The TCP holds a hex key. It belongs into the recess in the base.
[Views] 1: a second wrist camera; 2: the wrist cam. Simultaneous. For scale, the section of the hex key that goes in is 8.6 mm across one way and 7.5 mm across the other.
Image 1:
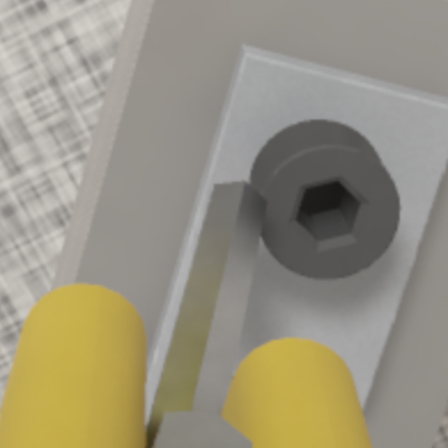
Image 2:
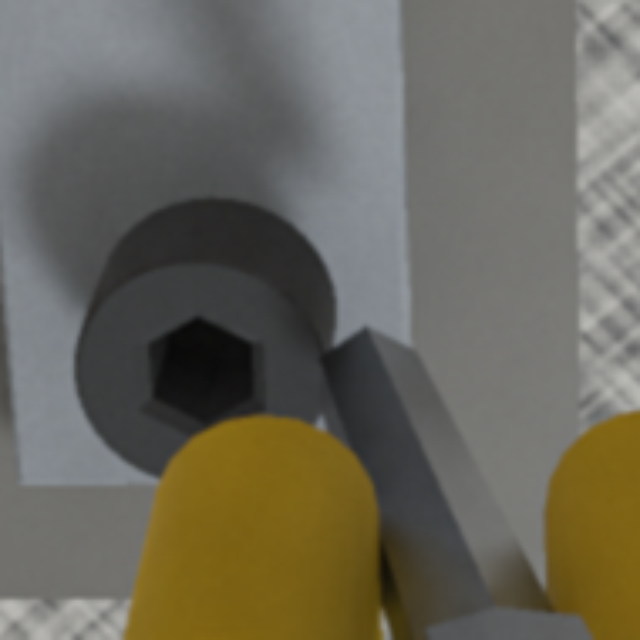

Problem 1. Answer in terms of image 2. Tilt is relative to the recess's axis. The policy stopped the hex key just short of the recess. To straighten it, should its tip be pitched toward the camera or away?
Its tip should be pitched toward the camera.
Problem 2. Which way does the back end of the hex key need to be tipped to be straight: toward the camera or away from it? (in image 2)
The back end needs to be tipped away from the camera.
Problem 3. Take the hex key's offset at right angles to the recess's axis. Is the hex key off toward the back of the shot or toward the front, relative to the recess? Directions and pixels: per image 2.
Toward the front
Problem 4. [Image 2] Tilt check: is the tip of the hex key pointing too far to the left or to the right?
left
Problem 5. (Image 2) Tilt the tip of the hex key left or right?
Right
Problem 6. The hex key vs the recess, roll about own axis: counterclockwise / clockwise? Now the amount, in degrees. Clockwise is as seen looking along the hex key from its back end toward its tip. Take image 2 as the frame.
0.0 deg
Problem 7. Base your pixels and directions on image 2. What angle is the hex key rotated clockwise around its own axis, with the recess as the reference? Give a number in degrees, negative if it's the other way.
0.0
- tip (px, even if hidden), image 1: (237, 203)
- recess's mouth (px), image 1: (329, 214)
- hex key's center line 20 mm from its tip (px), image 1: (215, 295)
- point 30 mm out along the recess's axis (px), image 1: (372, 315)
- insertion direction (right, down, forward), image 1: [-0.02, -0.22, 0.98]
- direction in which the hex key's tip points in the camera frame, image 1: [0.20, -0.40, 0.89]
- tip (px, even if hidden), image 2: (368, 380)
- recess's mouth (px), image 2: (200, 376)
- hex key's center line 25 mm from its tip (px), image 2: (405, 470)
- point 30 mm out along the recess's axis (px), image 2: (142, 601)
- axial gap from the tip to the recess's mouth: 2.5 mm
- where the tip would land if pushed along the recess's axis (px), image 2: (369, 364)
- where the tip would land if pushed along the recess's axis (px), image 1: (235, 196)
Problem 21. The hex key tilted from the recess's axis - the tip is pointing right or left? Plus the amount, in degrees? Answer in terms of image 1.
15.9 deg right
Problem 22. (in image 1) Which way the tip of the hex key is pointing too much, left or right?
It points too much to the right.
